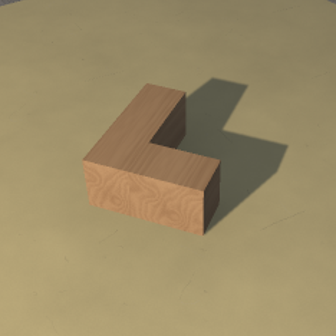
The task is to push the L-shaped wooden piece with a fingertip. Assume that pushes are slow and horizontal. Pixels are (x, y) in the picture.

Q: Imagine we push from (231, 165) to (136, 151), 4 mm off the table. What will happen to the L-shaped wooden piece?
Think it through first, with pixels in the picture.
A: In the picture, it goes mostly left.
The center of mass is at (151, 159). Projected to the push's height, it's at (152, 175).
The push's line passes above the center of mass.
Pushing left, above the center of mass, turns it counterclockwise.
Answer: It slides, and turns counterclockwise by about 40° (seen from above).
